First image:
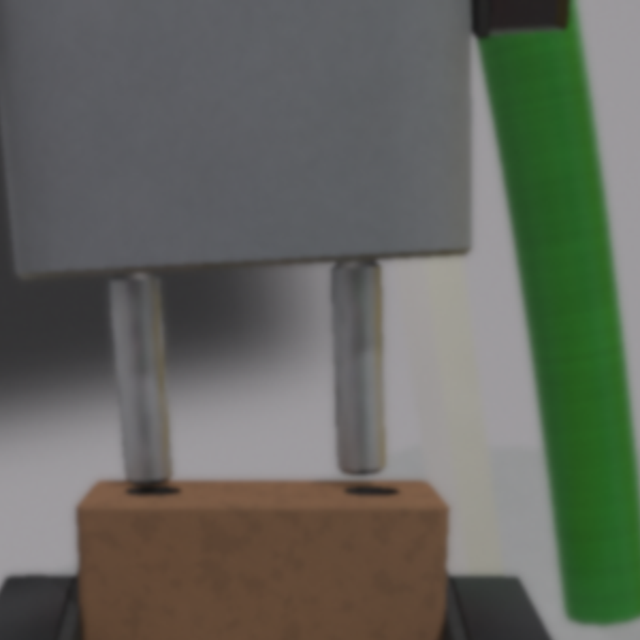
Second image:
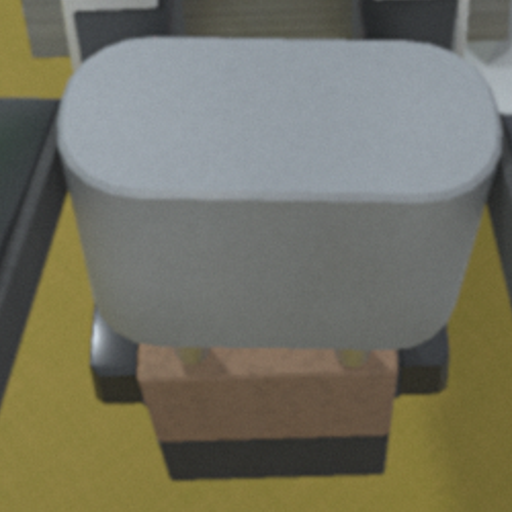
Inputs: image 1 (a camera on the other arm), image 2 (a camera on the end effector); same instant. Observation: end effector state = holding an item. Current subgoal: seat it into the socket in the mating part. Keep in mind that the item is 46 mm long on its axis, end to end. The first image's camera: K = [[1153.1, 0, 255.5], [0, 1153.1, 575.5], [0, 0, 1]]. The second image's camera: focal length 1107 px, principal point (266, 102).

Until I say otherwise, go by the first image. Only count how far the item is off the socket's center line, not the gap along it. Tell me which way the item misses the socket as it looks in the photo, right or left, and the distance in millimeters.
Left, 1 millimeter
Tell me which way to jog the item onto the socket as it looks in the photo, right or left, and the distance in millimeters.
Right, 1 millimeter
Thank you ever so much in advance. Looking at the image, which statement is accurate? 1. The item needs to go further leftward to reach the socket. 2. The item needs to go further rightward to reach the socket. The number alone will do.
2
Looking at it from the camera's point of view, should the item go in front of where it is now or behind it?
front
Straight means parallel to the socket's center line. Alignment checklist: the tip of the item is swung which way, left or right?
right
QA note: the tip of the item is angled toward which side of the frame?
Right
